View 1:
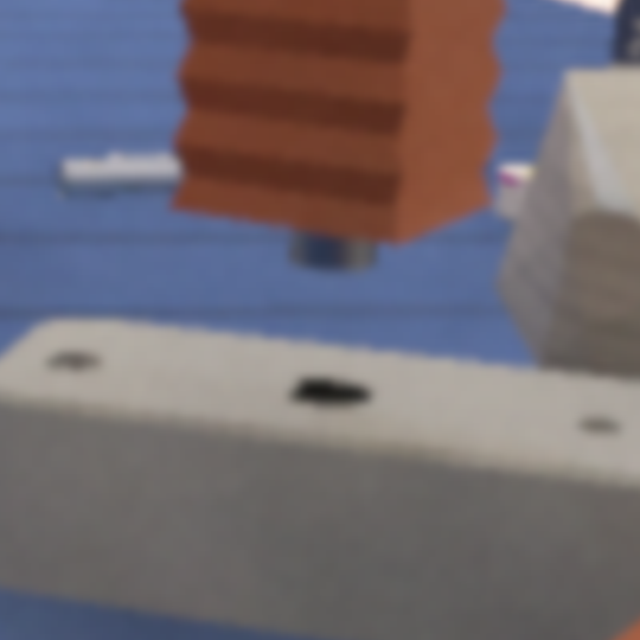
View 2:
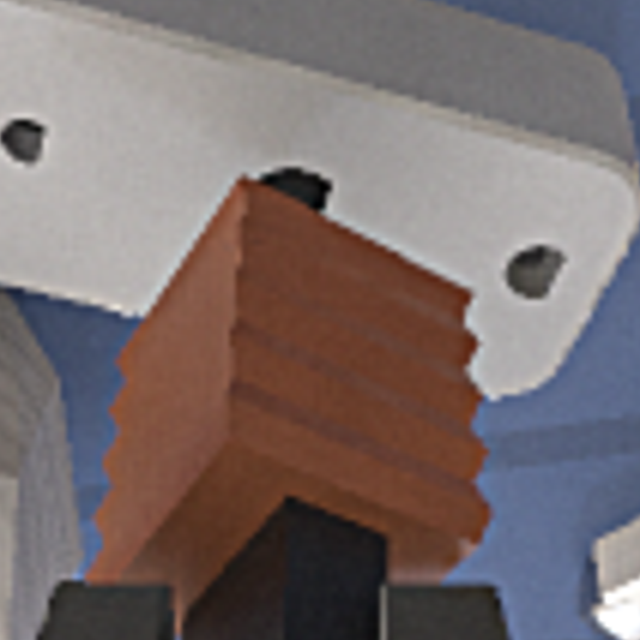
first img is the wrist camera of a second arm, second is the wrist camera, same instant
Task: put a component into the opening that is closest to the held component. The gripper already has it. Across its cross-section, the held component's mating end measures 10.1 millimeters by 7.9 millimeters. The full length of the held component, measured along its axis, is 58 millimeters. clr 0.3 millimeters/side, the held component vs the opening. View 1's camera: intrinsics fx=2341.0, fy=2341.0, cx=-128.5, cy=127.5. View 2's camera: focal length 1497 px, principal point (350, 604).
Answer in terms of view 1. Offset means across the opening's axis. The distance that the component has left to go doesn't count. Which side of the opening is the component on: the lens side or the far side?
the lens side
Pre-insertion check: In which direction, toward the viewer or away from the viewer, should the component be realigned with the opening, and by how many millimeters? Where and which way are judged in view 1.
Away from the viewer, 1.4 mm
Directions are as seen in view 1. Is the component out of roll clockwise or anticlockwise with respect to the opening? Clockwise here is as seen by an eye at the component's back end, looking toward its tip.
Clockwise
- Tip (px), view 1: (329, 261)
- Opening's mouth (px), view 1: (323, 391)
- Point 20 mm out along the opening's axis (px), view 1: (334, 213)
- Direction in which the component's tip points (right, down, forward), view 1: [-0.03, 0.98, 0.18]
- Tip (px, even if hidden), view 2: (293, 288)
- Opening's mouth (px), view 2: (292, 210)
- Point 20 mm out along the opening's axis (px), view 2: (288, 331)
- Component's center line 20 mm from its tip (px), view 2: (288, 426)
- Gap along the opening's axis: 15.0 mm
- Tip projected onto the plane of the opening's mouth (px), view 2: (296, 199)
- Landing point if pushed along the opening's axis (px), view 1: (321, 395)
